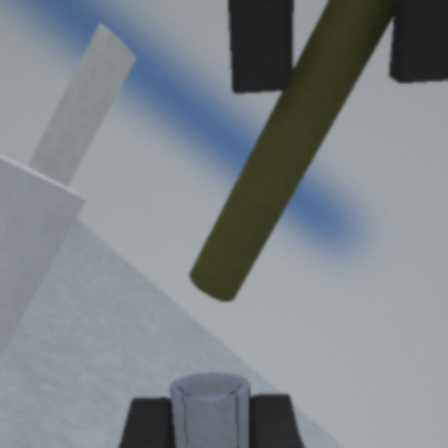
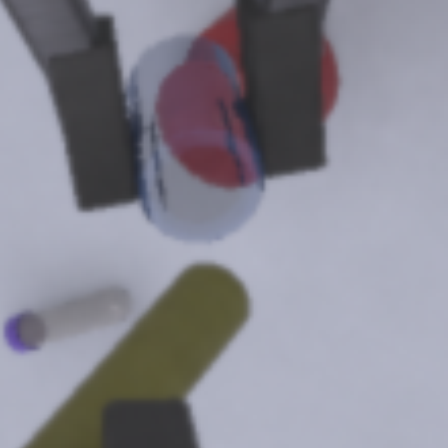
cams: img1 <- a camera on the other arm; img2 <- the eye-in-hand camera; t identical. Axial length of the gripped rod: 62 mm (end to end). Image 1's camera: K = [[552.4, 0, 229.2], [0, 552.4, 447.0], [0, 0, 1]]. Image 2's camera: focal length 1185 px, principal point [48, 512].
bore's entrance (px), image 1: [210, 384]
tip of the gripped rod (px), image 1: [209, 290]
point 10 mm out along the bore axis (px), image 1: [208, 342]
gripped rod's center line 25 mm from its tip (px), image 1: [267, 182]
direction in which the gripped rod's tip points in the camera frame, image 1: [-0.49, 0.75, 0.45]
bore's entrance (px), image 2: [201, 189]
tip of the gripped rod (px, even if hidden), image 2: [215, 295]
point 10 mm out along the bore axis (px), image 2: [208, 224]
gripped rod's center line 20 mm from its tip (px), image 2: [149, 373]
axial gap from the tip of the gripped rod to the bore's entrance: 20.4 mm
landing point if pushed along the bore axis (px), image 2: [200, 220]
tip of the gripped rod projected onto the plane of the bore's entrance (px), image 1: [213, 377]
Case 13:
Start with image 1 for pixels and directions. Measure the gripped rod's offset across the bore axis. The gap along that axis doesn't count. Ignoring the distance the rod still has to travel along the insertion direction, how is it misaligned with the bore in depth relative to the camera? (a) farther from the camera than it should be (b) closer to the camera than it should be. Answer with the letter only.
a
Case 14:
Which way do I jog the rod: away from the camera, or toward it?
toward
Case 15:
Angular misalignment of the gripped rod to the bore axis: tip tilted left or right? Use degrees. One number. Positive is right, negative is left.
-30
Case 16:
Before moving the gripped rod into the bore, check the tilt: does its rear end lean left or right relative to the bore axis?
right
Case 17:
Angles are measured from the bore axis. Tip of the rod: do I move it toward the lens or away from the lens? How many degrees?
Toward the lens, 6°
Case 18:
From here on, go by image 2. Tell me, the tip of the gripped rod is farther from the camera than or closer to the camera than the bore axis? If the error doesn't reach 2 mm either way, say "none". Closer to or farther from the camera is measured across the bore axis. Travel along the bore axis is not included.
farther
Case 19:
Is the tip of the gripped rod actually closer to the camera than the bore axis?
no
